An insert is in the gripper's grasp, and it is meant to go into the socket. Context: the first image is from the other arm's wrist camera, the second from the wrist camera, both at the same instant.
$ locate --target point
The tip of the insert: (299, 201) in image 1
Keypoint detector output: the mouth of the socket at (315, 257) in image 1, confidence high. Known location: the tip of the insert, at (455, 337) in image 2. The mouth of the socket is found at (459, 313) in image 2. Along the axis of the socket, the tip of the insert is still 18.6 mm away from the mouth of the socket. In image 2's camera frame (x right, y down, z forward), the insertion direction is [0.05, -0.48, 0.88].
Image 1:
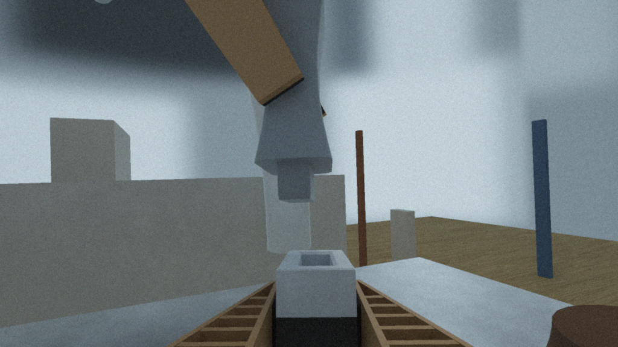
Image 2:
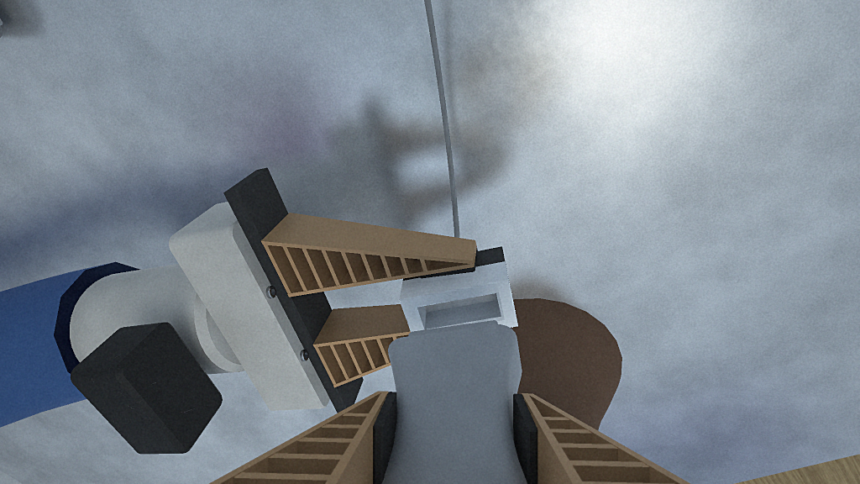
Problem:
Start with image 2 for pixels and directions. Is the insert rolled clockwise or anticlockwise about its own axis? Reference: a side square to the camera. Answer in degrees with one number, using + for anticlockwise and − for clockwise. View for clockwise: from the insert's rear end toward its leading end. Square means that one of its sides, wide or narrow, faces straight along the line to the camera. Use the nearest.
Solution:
10
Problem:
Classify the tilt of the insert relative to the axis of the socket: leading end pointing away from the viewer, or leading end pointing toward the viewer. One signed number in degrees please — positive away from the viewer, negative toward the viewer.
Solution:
2
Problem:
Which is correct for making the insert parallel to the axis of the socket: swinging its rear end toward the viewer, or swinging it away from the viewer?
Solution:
away
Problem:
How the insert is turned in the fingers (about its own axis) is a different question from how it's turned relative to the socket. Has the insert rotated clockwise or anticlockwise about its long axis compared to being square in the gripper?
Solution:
anticlockwise
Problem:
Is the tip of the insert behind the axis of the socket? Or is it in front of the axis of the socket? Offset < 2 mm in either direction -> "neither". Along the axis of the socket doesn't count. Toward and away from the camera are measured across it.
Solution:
in front
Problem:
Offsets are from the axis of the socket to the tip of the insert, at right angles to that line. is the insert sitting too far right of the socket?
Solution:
no
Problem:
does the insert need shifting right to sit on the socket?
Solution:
yes
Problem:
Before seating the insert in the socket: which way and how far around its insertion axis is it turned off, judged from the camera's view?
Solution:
clockwise 3°
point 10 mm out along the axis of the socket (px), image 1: (315, 226)
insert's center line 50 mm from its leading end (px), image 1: (294, 61)
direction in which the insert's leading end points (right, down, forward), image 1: [0.04, 0.99, -0.13]
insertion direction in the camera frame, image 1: [0.01, 0.99, -0.12]
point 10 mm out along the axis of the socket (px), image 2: (459, 331)
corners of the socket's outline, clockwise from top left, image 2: (416, 309), (496, 294), (501, 318), (424, 331)
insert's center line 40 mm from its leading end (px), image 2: (455, 447)
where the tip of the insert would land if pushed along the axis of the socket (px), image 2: (455, 302)
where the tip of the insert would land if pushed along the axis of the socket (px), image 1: (299, 257)
